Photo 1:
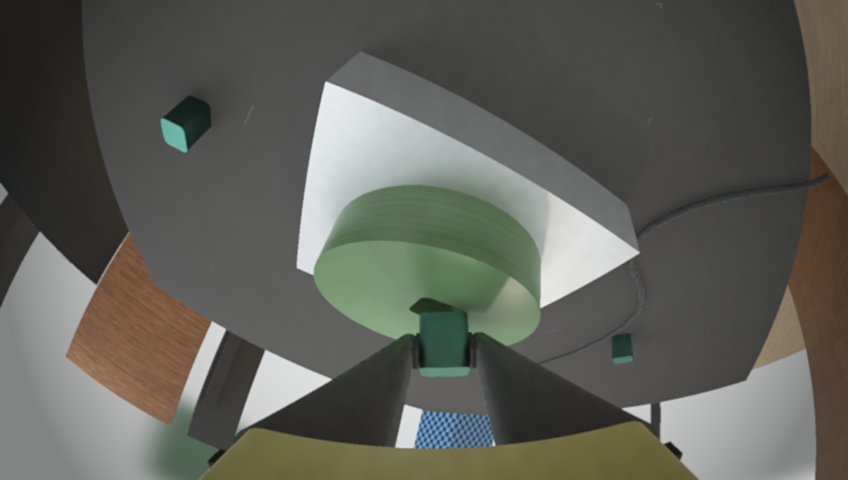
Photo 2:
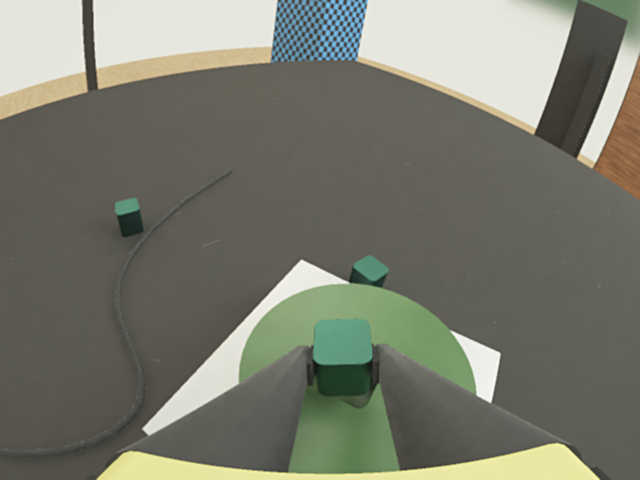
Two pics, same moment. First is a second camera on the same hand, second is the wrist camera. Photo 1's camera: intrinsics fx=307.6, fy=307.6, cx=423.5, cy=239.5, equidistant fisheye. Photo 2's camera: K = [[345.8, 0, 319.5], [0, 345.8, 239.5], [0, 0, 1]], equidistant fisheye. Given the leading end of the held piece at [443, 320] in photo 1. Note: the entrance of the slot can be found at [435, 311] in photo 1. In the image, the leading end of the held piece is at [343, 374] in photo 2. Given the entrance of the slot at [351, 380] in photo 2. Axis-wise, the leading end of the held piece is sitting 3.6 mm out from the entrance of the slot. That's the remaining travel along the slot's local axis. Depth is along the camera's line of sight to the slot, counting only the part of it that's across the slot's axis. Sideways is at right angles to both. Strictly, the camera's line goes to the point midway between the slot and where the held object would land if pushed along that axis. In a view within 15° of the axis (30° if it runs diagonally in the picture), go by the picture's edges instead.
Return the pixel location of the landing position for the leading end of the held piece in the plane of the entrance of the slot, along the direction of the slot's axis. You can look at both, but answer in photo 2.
[341, 378]
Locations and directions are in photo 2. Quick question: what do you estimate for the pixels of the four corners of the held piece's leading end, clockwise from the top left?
[318, 354], [366, 353], [369, 395], [317, 396]
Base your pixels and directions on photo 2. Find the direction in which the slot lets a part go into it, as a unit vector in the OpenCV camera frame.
[-0.14, 0.77, 0.63]
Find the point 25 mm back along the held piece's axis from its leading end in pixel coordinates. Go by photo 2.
[342, 341]
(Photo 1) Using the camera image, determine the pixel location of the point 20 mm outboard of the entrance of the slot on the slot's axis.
[427, 350]
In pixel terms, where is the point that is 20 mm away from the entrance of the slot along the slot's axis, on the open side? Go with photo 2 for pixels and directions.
[361, 358]
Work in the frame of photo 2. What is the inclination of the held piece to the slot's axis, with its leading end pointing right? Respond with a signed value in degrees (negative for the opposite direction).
+12
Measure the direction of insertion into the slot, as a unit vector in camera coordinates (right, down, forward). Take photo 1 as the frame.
[0.21, -0.78, 0.59]
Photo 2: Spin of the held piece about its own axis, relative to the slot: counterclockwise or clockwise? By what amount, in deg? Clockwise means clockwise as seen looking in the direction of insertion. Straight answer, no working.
counterclockwise, 27°
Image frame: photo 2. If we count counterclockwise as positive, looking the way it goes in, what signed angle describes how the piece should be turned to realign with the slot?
-27°
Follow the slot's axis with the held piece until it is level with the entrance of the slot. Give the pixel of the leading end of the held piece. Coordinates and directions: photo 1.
[445, 313]
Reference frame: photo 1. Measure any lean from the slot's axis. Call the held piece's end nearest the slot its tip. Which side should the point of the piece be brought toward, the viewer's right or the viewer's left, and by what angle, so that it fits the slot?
The viewer's right, 12°
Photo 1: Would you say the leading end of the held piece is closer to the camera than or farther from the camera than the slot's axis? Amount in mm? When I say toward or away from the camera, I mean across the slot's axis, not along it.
0 mm
